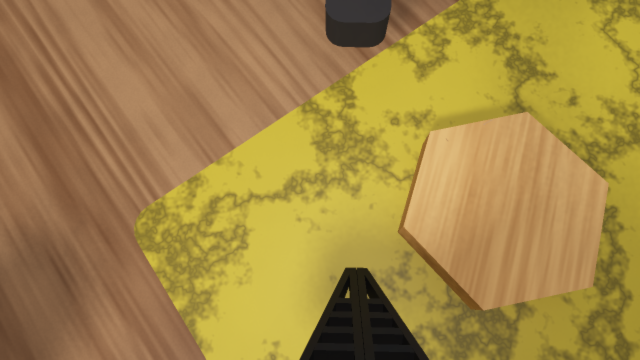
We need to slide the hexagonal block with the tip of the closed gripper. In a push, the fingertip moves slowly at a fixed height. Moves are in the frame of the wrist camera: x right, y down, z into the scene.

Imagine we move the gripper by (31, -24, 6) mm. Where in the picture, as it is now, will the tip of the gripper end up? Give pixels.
(430, 211)

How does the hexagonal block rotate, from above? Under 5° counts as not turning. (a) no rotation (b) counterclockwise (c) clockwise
c
